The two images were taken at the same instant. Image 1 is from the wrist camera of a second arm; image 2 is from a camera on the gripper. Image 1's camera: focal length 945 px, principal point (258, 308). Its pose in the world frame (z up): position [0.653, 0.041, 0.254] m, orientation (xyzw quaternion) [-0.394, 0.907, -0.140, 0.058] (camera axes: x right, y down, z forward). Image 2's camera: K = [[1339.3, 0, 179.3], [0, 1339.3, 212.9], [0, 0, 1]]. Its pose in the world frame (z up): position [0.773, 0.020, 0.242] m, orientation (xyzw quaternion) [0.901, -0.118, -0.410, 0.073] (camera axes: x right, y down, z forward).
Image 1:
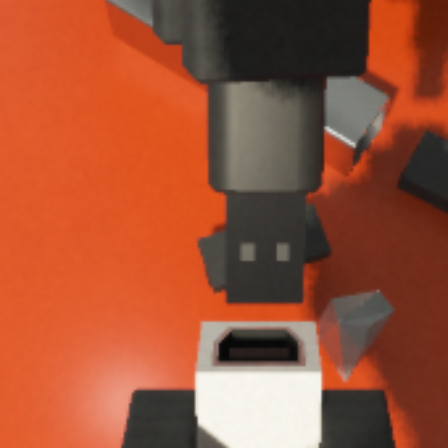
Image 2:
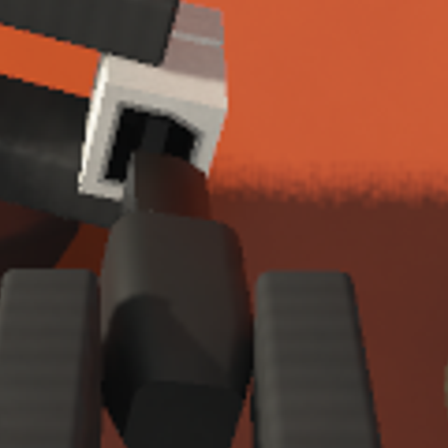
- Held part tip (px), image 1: (263, 293)
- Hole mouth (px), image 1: (258, 346)
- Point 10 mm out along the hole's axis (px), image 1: (258, 259)
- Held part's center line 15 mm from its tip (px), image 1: (264, 153)
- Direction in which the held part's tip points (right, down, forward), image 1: [-0.01, 0.93, 0.36]
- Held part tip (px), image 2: (161, 188)
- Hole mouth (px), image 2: (151, 151)
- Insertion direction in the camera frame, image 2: [0.00, -0.55, 0.83]
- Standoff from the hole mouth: 5.7 mm
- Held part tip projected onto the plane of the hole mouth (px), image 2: (162, 158)
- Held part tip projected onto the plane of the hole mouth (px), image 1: (263, 340)
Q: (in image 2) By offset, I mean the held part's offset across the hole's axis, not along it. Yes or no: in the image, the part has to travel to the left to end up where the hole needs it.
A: Yes
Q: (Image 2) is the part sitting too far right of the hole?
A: yes
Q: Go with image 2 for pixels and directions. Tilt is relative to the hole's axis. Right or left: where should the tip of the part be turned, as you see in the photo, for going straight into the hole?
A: right
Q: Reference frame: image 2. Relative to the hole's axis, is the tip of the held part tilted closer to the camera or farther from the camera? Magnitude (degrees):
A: 1 degree closer
